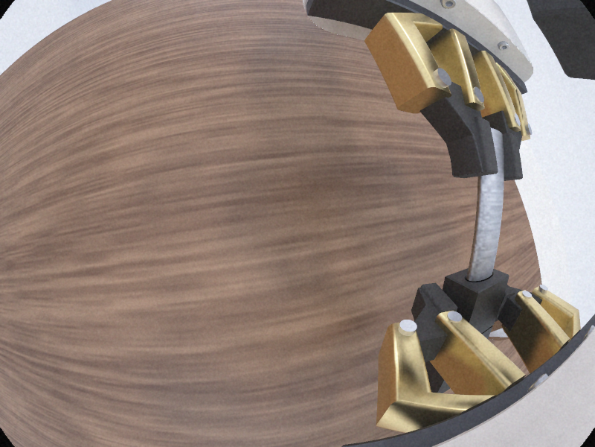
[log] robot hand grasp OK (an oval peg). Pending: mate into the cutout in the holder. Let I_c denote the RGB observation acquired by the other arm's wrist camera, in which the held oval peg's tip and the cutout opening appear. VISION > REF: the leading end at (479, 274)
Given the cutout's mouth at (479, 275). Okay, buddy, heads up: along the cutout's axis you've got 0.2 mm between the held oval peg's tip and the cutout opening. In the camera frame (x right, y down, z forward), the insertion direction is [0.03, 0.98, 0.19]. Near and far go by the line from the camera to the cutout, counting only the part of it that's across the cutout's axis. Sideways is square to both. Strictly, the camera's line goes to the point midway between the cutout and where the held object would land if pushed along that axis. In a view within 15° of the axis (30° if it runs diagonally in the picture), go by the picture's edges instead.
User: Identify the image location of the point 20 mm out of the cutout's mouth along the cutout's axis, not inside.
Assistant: (489, 215)

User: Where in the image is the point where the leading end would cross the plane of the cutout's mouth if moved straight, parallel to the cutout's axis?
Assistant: (479, 275)

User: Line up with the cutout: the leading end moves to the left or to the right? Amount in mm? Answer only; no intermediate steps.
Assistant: 0.0 mm

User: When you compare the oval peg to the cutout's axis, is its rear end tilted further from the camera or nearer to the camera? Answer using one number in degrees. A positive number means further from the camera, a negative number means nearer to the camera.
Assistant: 0.0
